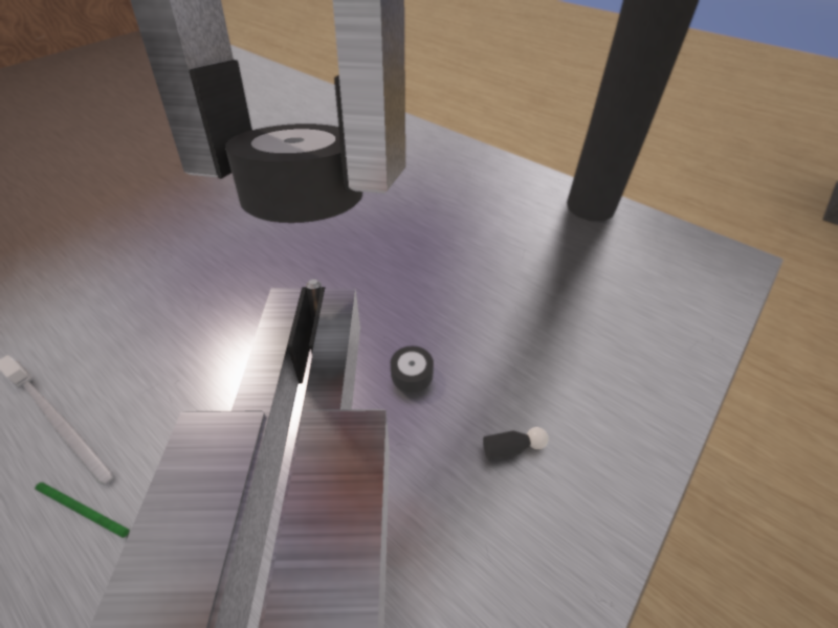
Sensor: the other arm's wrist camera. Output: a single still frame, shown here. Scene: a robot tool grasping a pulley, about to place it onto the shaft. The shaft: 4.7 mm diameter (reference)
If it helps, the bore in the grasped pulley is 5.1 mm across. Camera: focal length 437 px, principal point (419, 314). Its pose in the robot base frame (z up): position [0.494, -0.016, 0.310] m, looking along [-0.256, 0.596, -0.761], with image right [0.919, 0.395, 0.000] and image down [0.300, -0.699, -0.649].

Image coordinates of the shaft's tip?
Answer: (313, 281)
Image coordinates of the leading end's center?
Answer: (303, 198)
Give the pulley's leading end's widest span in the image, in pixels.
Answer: 123
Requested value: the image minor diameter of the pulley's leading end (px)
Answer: 46
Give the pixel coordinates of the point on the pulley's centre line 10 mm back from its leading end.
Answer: (297, 161)
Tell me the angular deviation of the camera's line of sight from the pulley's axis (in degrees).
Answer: 68.2
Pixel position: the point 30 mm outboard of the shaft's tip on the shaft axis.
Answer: (297, 186)
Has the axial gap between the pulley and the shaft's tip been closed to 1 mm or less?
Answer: No
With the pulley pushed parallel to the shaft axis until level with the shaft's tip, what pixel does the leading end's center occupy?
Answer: (316, 280)
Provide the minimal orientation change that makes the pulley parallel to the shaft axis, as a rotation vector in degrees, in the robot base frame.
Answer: [0, 0, 0]
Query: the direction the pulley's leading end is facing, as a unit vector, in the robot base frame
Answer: [0.08, -0.20, -0.98]
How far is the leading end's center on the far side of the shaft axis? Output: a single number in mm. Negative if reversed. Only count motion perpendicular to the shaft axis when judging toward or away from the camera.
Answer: 0.4
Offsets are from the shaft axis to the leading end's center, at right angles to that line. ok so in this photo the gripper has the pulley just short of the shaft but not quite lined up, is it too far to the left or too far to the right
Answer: too far to the right
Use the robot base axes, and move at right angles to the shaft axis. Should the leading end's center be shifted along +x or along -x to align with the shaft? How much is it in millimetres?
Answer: 0.5 mm -x
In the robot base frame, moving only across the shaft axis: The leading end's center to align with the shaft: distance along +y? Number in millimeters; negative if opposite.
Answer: -0.9
